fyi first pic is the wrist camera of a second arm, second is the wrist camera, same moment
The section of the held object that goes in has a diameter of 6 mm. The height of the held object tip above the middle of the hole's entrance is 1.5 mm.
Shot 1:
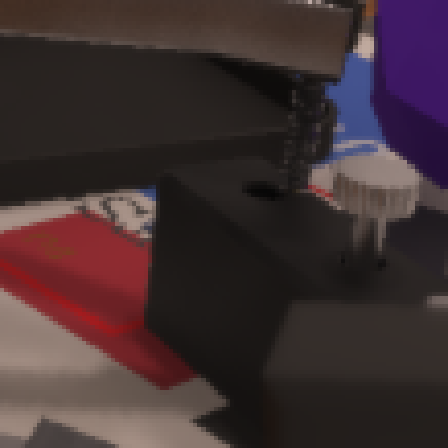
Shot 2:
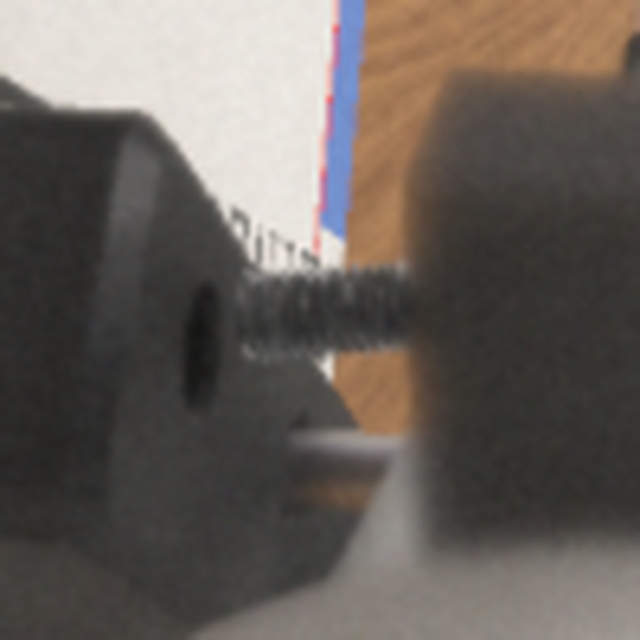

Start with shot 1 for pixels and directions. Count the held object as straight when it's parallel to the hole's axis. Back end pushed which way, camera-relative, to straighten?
Toward the camera.

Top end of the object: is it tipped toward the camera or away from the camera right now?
away

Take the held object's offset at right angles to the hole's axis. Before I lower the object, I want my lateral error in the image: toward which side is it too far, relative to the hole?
The right.

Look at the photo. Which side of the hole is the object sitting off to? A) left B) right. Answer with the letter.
B

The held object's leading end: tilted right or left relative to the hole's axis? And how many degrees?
left, 1.2°

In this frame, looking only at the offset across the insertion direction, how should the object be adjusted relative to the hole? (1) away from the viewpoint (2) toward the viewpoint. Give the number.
1

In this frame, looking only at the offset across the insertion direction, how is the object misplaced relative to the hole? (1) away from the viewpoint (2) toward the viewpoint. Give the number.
2
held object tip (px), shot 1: (293, 189)
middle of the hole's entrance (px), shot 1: (264, 190)
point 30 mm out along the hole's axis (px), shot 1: (286, 34)
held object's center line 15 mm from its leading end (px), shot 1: (307, 110)
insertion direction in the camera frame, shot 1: [-0.16, 0.87, 0.47]
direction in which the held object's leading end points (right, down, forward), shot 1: [-0.18, 0.92, 0.35]
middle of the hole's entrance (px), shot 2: (202, 350)
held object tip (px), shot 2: (248, 316)
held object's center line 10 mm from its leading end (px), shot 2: (398, 306)
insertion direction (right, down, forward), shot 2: [-0.99, -0.05, 0.12]
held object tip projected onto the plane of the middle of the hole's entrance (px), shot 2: (225, 314)
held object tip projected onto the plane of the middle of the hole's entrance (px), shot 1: (292, 196)

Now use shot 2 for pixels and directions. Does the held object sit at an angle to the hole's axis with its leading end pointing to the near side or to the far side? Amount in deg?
far side, 3.4°
